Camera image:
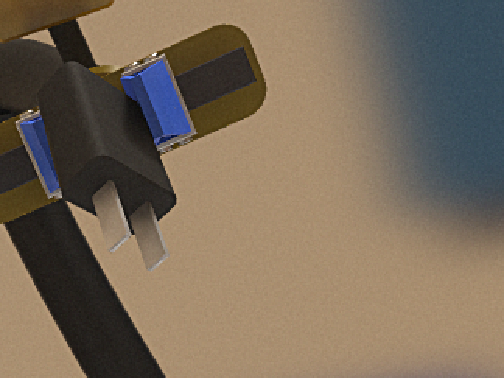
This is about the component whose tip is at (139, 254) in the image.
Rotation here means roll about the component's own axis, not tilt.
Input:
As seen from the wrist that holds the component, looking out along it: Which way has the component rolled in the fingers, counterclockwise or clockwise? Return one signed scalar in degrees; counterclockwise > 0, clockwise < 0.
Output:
-28.4
